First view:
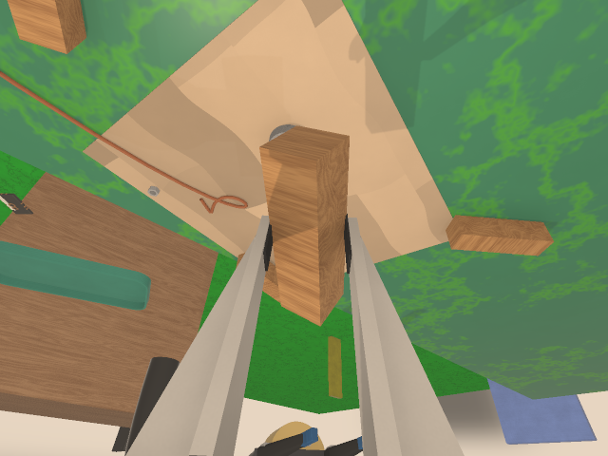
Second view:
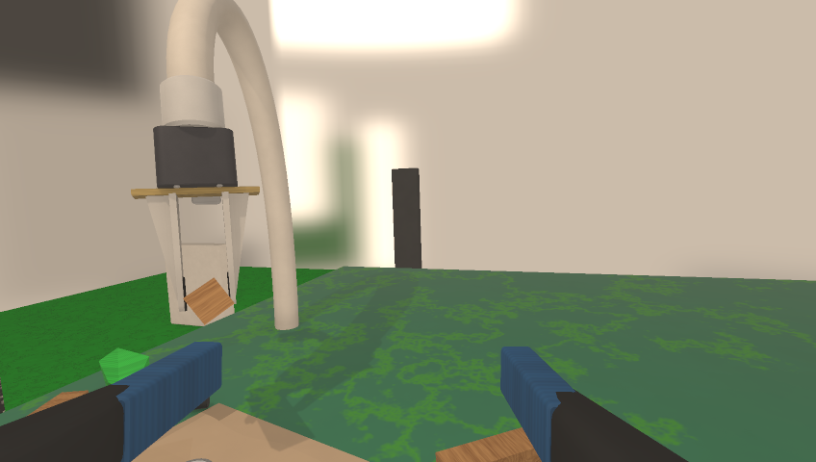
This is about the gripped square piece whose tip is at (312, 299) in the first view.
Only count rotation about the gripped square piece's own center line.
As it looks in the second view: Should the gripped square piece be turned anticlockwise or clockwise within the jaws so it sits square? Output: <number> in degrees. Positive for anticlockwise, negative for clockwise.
-31
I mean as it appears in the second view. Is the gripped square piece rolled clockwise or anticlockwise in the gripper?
anticlockwise
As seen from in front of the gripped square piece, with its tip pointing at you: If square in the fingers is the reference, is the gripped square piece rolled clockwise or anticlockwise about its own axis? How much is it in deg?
anticlockwise, 31°
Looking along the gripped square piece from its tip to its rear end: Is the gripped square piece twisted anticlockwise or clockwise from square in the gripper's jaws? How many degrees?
anticlockwise, 31°
